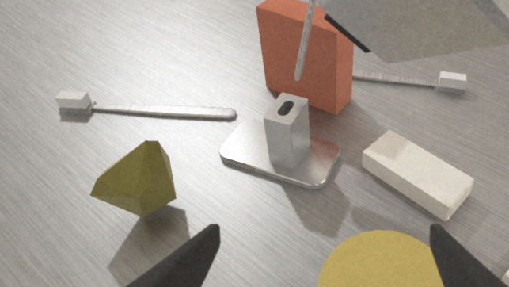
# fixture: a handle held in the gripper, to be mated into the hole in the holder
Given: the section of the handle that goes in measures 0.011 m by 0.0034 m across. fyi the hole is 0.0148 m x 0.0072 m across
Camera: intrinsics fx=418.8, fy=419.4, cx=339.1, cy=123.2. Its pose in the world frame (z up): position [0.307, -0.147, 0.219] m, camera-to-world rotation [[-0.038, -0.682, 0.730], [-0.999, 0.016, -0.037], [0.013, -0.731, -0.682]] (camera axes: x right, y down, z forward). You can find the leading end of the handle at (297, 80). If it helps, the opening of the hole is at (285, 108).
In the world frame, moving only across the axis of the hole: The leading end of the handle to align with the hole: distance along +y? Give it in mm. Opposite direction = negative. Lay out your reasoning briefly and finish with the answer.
Move right ≈ -8.4 mm, along [0.10, -1.00, 0.00]
Move to the far side ≈ -11.9 mm, along [1.00, 0.10, 0.00]
y: -8.4 × -1.0 + -11.9 × 0.1 = 7.2 mm
Answer: 7.2
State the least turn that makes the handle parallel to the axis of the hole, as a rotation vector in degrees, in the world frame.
[-13, -31, 0]
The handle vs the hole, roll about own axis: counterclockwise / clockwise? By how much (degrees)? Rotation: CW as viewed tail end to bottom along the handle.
13 deg counterclockwise
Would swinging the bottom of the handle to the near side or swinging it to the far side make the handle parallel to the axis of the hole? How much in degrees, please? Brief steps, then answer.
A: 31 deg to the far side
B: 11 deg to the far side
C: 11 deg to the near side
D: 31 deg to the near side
If it were straight, the handle would be seen about 53° from end-on
It's seen about 84° from end-on
Its tail end leans 84 - 53 = 31° to the far side, so its bottom points to the near side
Answer: A
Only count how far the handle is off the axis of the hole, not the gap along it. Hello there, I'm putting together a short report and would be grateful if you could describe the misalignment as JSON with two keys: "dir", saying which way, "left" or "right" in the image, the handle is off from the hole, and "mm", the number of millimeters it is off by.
{"dir": "right", "mm": 8.4}
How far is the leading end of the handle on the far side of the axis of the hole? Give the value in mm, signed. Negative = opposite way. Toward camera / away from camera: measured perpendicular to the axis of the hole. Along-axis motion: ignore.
11.9
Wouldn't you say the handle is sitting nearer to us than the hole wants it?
No
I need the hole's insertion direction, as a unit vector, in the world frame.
[0.00, 0.00, -1.00]
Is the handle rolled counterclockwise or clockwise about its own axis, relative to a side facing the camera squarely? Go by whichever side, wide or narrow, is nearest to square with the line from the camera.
Clockwise
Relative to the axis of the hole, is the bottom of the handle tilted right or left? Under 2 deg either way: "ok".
Left
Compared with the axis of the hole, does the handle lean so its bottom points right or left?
Left
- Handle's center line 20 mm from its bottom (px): (303, 48)
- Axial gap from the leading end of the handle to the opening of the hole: 12.1 mm
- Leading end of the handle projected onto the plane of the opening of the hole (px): (298, 95)
